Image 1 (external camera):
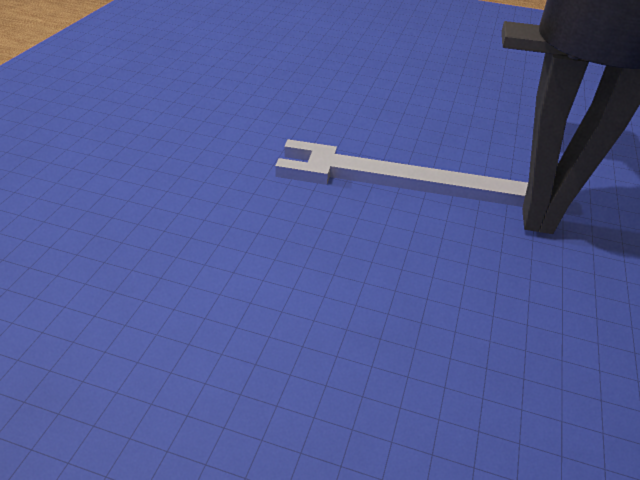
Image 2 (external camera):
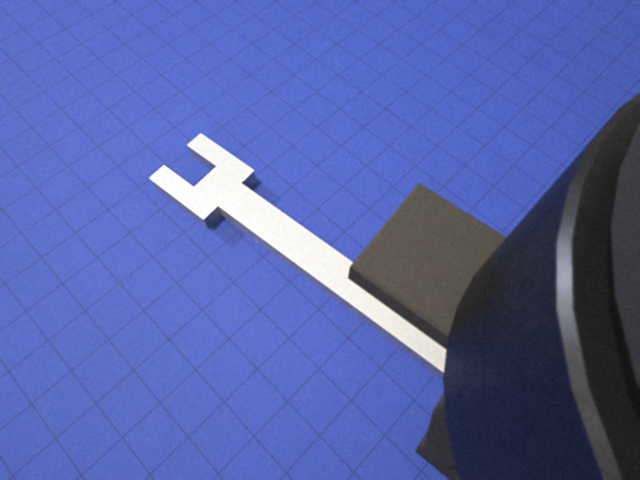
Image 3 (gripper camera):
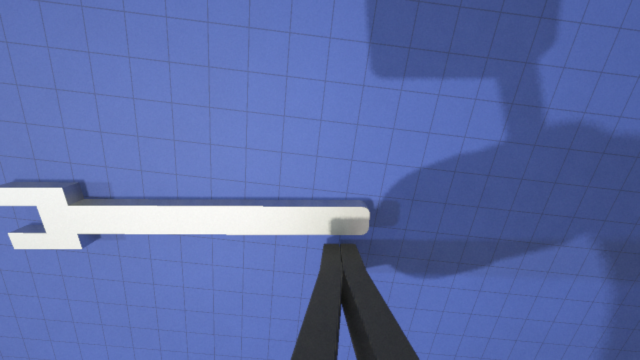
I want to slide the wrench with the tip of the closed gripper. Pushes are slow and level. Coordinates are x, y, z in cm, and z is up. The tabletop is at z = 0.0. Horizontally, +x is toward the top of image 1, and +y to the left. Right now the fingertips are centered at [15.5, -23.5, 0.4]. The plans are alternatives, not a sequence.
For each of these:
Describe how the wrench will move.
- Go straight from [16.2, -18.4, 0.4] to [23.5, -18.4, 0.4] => It slides, and turns counterclockwise by about 40° (seen from above).
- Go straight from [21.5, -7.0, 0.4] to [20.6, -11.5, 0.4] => It slides along with almost no turn.
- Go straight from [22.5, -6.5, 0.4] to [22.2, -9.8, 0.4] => It slides along with almost no turn.
